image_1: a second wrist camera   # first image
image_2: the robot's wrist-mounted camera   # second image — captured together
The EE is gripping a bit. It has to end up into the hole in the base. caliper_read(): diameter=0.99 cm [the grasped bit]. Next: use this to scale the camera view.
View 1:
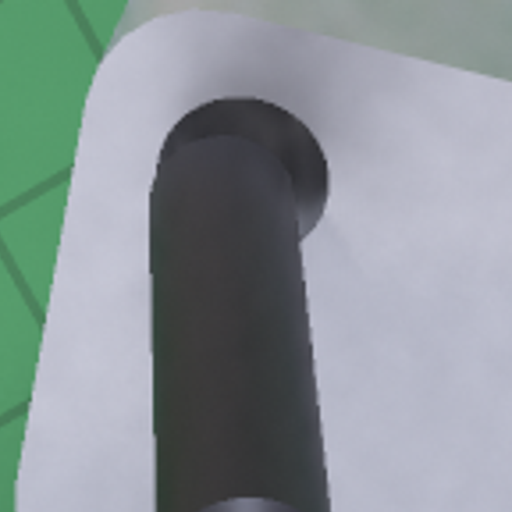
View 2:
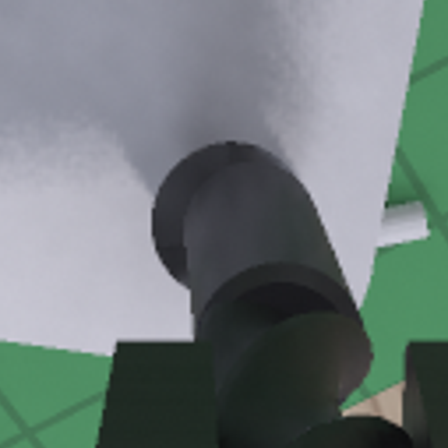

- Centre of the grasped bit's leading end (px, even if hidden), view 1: (221, 197)
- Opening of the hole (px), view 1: (242, 180)
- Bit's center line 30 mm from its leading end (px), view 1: (236, 422)
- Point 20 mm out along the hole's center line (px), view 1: (196, 317)
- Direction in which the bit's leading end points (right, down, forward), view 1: [0.00, -0.63, 0.78]
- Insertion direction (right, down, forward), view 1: [0.18, -0.62, 0.76]
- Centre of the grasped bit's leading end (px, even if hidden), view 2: (251, 226)
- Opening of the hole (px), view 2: (229, 221)
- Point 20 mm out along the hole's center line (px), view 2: (290, 264)
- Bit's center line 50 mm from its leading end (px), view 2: (283, 359)
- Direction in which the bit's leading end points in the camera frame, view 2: [0.00, -0.21, 0.98]
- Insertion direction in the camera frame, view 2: [-0.18, -0.21, 0.96]
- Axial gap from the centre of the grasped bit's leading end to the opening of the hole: 2.9 mm
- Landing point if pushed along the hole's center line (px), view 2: (243, 220)
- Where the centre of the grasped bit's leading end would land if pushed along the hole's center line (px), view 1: (227, 179)
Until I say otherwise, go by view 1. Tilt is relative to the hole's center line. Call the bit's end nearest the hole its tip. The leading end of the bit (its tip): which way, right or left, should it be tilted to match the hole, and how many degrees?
Right, 10.0°
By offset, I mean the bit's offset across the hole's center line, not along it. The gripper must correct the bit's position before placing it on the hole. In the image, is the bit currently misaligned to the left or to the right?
To the left
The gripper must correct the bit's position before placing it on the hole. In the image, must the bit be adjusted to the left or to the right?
To the right
